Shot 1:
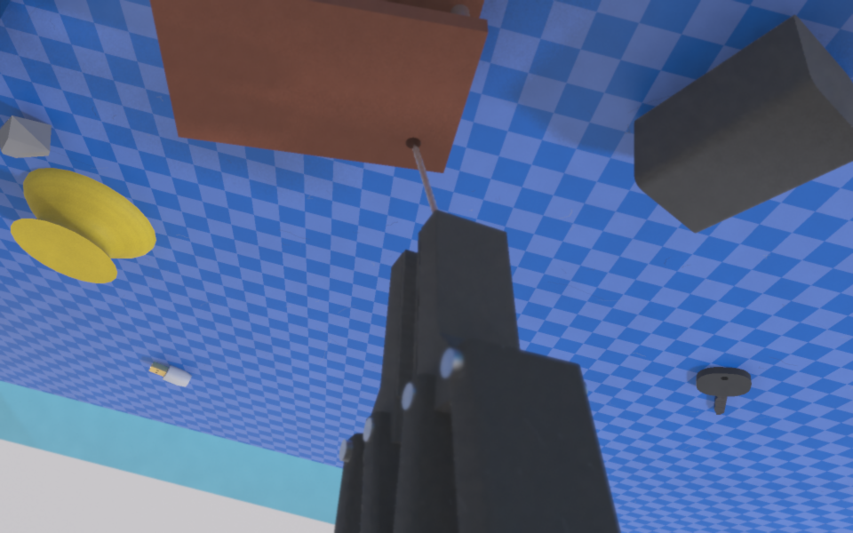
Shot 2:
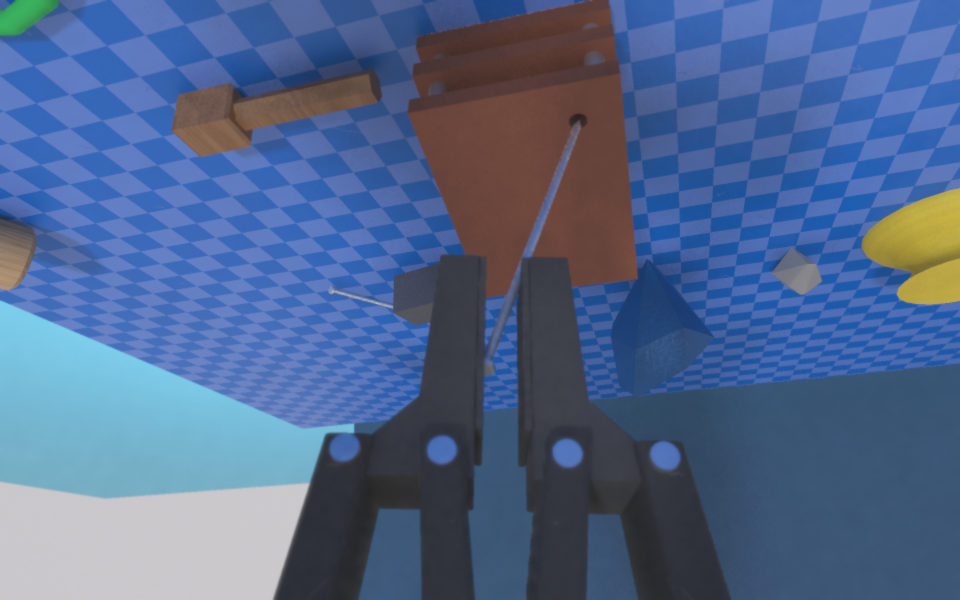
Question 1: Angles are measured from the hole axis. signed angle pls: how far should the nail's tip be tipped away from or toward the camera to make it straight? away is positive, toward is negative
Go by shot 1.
-14°
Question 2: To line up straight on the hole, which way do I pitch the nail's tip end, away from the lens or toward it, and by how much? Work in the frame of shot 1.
Toward the lens, 14°
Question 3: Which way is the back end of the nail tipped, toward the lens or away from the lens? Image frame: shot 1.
Toward the lens
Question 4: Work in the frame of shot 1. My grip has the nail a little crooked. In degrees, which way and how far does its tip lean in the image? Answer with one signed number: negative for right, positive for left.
10°
